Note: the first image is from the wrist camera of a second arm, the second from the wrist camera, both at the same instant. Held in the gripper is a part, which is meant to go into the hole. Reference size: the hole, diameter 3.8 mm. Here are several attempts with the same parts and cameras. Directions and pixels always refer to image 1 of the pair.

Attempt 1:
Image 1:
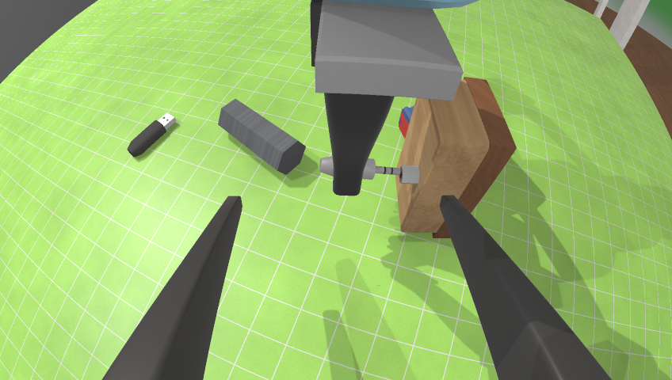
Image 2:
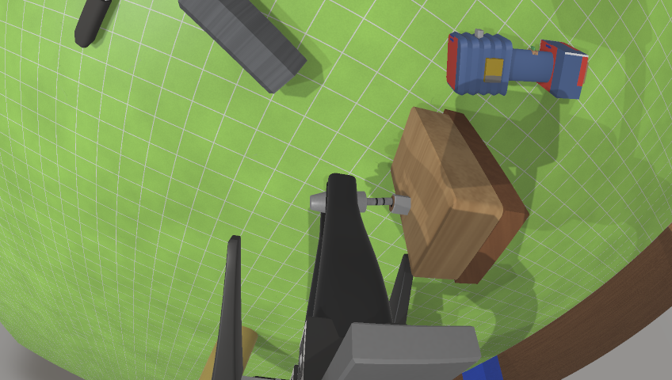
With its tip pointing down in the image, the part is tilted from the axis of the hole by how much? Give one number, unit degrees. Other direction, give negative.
3
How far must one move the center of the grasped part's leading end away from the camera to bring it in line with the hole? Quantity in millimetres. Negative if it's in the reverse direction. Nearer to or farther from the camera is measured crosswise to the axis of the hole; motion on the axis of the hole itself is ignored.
-0.7
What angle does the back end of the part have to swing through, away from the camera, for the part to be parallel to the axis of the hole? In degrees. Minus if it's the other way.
10
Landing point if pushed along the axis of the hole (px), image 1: [400, 171]

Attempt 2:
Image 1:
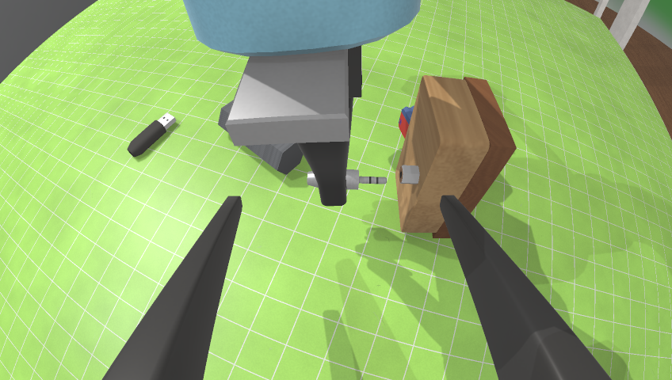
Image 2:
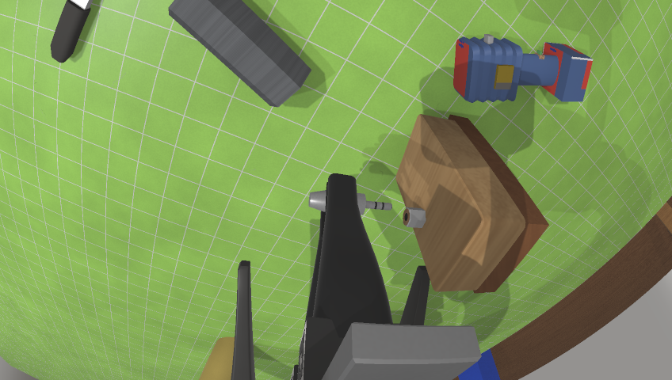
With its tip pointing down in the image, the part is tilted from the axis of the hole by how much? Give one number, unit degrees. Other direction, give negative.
0
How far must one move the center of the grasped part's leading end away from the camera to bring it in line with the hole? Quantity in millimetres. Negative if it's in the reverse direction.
-5.0
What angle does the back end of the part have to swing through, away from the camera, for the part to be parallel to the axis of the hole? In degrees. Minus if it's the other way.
0
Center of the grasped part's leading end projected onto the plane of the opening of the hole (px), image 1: [398, 181]
